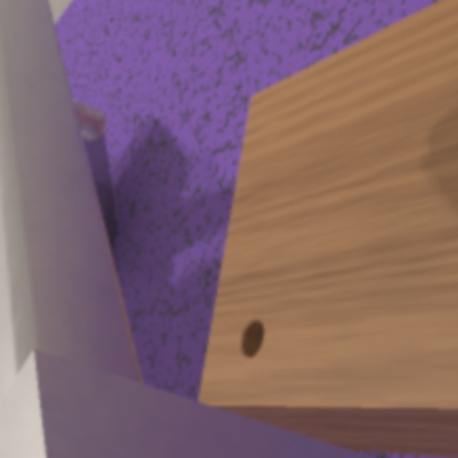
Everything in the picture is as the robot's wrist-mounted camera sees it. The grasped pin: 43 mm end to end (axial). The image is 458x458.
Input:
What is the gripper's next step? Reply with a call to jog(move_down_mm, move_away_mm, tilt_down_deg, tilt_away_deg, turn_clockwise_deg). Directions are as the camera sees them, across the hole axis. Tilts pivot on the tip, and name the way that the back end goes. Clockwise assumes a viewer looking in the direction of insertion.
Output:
jog(22.6, 9.5, 2, 1, 0)
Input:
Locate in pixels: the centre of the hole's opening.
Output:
(252, 338)
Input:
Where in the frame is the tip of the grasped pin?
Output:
(100, 128)
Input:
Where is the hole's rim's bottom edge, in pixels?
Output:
(246, 356)
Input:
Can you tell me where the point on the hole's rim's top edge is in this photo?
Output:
(258, 320)
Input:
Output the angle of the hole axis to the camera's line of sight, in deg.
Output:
59.5°
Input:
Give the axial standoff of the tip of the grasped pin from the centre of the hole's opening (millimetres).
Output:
40.4 mm
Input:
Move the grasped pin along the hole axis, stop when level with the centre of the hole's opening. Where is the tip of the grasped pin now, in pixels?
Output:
(326, 217)
